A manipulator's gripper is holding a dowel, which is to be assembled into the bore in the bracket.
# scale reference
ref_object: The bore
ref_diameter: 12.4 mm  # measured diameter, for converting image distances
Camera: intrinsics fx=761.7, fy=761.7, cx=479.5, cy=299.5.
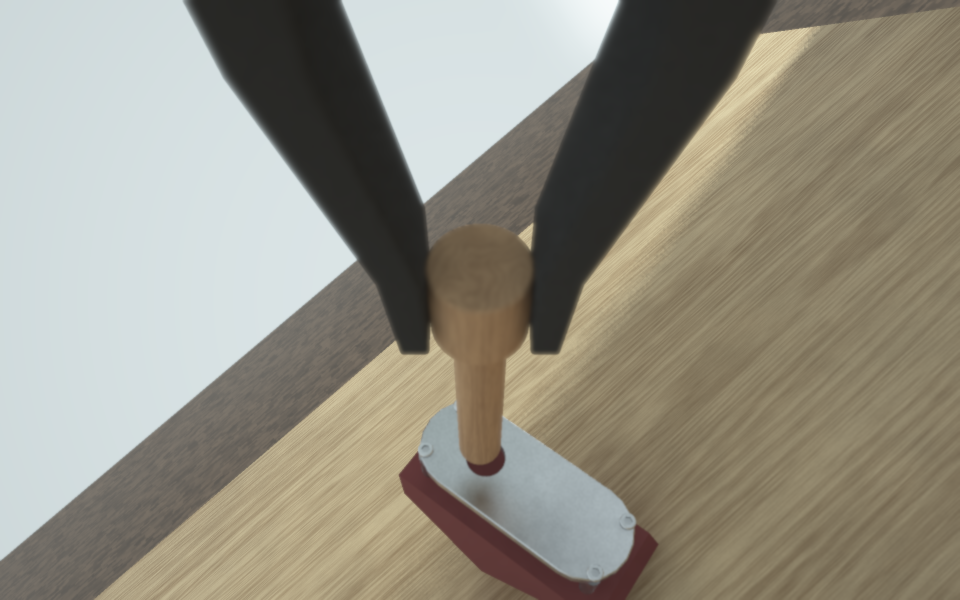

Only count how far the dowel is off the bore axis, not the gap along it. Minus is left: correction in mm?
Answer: 1.7 mm

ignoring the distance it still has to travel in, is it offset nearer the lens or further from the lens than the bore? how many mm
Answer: nearer the lens, 5.0 mm
